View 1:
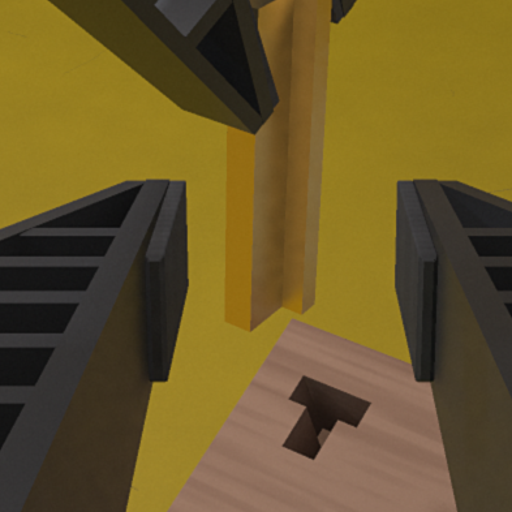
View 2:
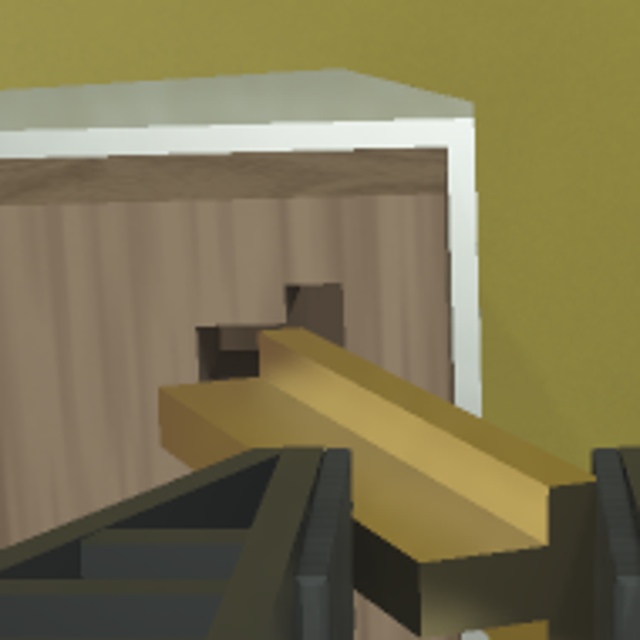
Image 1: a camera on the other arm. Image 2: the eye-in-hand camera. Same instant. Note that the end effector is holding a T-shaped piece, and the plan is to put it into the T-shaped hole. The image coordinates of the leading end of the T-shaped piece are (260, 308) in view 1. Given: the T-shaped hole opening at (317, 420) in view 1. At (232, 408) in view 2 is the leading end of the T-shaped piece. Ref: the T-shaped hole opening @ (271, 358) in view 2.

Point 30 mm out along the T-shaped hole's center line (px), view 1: (273, 300)
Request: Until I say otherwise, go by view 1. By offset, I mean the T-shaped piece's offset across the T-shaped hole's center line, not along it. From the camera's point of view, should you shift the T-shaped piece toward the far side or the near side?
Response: The near side
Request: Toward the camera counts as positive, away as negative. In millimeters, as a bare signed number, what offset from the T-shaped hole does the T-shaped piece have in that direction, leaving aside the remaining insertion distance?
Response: -1.7
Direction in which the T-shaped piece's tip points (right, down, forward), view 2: [-0.42, -0.27, 0.87]
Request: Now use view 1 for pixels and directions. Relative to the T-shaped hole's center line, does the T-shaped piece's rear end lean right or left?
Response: Right
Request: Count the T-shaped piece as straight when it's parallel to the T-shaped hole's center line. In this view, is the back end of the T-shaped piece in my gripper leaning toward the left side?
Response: No
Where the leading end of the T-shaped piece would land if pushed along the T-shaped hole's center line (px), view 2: (266, 325)
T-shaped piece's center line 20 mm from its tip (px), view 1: (264, 168)
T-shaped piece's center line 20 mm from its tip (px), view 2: (346, 482)
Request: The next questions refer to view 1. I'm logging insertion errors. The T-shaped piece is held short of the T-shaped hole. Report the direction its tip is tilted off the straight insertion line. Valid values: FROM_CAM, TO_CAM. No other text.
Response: TO_CAM
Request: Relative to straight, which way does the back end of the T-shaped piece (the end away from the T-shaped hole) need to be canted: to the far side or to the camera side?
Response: Camera side
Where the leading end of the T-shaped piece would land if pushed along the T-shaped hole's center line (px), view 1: (301, 415)
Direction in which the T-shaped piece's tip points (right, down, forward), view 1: [-0.04, 0.85, 0.53]
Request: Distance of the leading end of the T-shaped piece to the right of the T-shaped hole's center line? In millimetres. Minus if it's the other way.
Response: -1.9
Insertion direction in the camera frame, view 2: [0.00, -0.30, 0.95]
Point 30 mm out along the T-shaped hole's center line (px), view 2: (233, 459)
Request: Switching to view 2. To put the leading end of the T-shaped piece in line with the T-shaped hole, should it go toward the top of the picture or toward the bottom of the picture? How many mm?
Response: Down, 2.6 mm
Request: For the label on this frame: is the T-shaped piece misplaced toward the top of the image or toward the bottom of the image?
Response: Top
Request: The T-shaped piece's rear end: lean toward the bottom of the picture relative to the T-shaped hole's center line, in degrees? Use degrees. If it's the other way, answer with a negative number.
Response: 0
